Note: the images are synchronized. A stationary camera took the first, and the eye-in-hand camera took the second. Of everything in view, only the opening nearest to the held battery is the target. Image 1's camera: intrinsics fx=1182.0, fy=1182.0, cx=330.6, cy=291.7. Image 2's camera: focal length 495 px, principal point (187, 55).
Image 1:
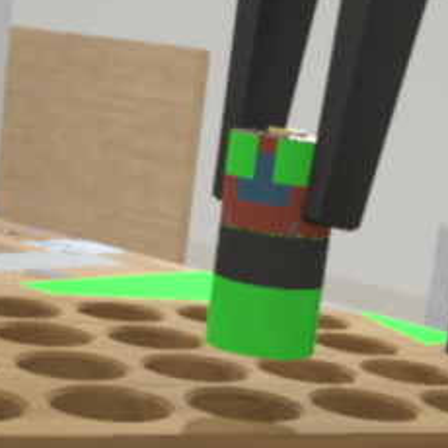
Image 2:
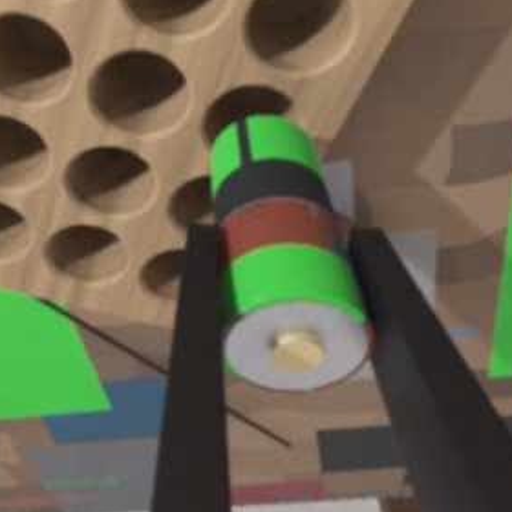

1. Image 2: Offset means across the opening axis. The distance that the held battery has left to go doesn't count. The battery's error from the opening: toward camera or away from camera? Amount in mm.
Toward camera, 1.0 mm.

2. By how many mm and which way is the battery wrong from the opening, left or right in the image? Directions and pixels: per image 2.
1.3 mm right

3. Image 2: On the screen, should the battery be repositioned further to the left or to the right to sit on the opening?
It should be repositioned further to the left.

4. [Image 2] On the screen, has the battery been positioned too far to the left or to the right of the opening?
It has been positioned too far to the right.
